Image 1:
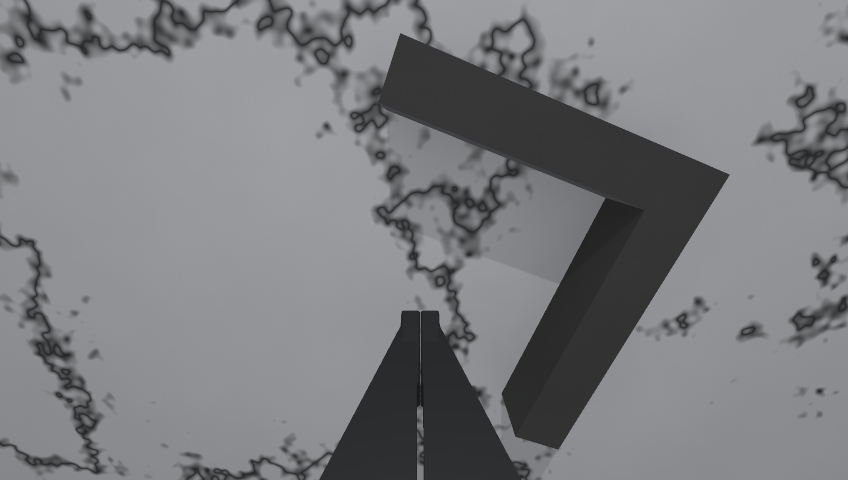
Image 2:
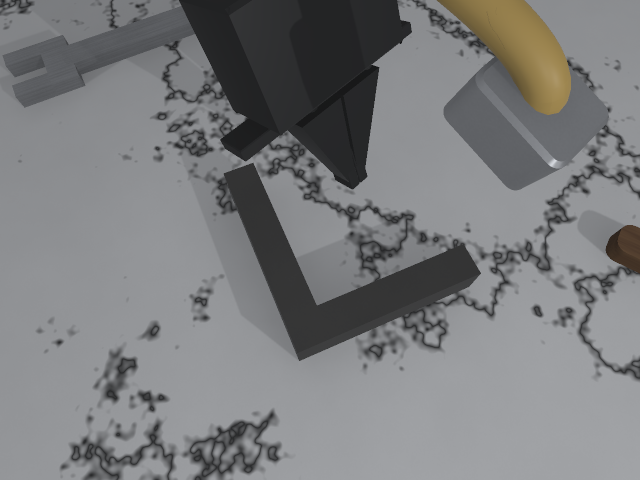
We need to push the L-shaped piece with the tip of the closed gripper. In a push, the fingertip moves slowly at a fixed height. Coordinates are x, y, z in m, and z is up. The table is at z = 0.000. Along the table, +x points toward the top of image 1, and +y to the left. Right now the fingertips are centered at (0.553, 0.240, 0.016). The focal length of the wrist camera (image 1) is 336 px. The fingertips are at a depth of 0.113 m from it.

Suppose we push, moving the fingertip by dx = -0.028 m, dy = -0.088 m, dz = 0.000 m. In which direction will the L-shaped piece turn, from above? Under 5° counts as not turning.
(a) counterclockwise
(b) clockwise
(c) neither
a
